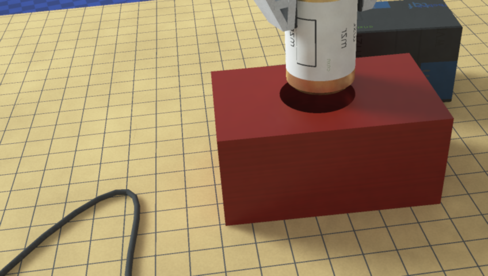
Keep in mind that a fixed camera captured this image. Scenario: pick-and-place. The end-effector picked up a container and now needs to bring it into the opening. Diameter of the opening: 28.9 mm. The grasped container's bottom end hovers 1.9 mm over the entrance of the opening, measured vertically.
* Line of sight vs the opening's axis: 59°
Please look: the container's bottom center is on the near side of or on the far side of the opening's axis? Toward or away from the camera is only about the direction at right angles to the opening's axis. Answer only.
Far side
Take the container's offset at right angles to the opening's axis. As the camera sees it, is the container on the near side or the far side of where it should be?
the far side
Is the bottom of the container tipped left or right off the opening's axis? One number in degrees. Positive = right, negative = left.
0
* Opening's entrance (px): (317, 93)
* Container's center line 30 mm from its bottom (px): (320, 7)
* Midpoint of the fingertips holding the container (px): (320, 15)
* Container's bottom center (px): (320, 81)
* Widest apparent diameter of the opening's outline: 76 px
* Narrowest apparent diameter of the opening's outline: 38 px
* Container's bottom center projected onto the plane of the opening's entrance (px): (320, 85)
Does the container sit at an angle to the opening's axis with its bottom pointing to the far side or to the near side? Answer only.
Near side
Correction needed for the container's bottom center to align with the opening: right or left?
Left
